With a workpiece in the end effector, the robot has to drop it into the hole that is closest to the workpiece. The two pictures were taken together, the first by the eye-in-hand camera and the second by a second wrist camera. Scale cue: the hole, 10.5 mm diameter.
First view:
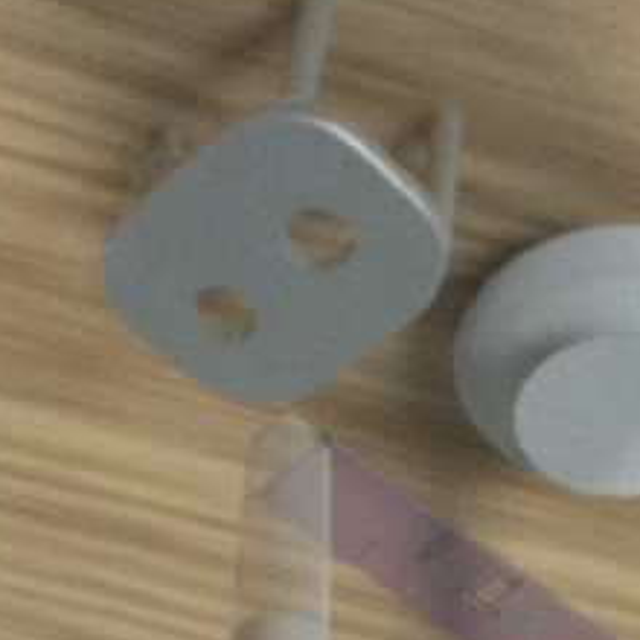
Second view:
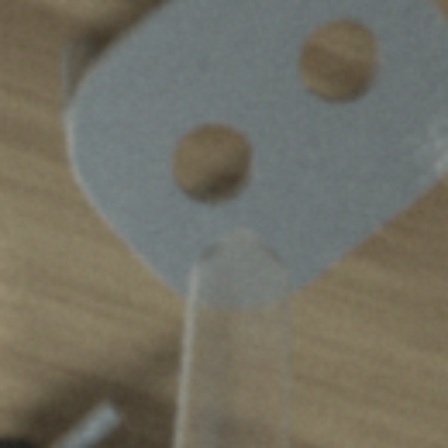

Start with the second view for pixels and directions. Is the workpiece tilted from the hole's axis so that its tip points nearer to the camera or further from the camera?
Nearer
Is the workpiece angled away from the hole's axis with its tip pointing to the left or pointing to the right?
Right
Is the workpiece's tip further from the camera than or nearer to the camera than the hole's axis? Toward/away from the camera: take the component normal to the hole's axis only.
Nearer
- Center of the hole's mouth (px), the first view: [317, 240]
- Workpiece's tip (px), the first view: [289, 422]
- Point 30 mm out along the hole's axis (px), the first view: [290, 374]
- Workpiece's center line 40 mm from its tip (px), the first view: [280, 619]
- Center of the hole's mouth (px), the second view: [213, 164]
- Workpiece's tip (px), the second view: [241, 238]
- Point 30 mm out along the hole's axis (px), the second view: [237, 246]
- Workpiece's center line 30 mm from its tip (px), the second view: [234, 403]
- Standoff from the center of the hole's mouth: 35.7 mm
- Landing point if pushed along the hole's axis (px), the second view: [212, 141]
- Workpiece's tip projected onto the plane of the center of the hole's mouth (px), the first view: [321, 258]
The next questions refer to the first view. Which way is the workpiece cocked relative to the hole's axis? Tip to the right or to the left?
Left
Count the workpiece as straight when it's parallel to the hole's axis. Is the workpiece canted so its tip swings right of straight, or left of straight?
Left
